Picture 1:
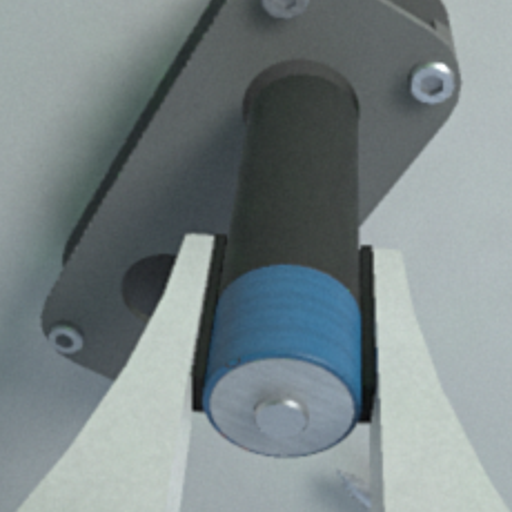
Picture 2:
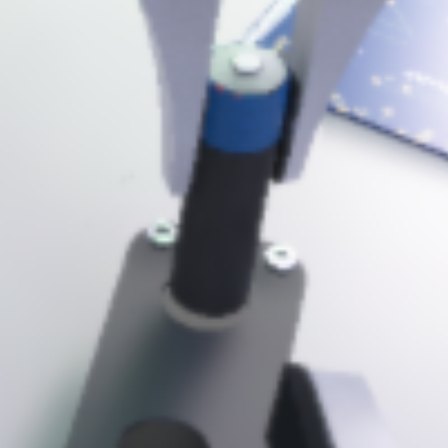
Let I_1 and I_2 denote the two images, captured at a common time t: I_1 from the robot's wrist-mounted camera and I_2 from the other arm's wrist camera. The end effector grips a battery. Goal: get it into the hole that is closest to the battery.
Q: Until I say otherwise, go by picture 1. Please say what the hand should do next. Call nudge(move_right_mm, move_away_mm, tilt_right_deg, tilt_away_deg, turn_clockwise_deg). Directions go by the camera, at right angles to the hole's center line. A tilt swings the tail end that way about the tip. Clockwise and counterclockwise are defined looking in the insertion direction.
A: nudge(-0.5, -0.2, 0, 0, 0)
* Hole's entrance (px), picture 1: (300, 111)
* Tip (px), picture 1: (303, 121)
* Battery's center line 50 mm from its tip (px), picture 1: (281, 410)
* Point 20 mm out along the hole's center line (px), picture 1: (293, 199)
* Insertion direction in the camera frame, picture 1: [-0.01, -0.57, 0.82]
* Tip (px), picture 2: (209, 290)
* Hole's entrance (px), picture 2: (204, 299)
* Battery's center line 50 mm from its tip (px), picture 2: (246, 68)
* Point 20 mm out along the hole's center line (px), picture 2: (218, 215)
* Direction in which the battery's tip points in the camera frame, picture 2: [-0.01, 0.74, 0.67]
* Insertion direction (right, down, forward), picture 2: [-0.02, 0.74, 0.67]
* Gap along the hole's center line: 2 mm
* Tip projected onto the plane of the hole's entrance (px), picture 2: (207, 299)
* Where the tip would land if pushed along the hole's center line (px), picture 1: (303, 113)
